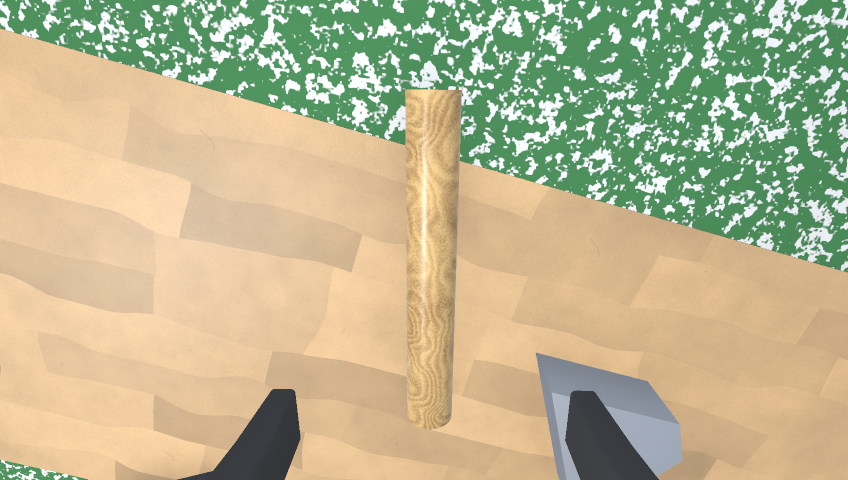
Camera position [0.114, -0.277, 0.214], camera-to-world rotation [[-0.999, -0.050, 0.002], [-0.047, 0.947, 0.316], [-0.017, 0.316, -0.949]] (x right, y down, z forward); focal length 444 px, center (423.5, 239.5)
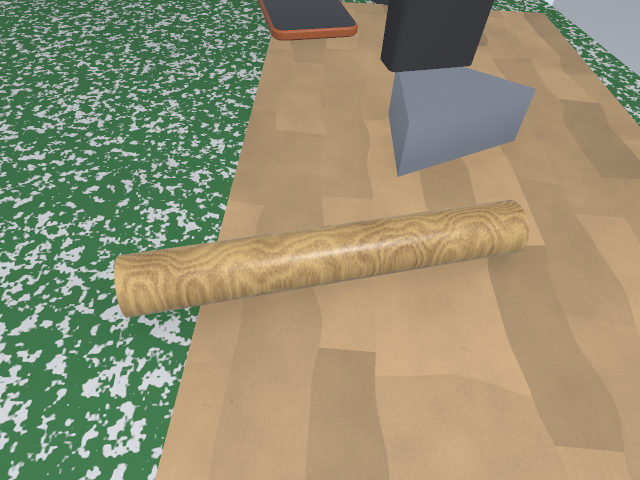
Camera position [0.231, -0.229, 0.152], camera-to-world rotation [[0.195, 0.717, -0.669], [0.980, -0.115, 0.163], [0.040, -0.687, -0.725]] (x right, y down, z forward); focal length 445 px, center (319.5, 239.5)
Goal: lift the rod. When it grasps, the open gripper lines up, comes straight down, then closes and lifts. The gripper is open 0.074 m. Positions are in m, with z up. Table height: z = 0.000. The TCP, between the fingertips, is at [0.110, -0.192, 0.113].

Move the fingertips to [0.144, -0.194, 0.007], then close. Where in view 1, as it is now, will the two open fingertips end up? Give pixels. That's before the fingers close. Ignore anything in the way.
[289, 263] and [437, 263]

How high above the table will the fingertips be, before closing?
0.007 m

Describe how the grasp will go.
A finger hits the rod on the way in.
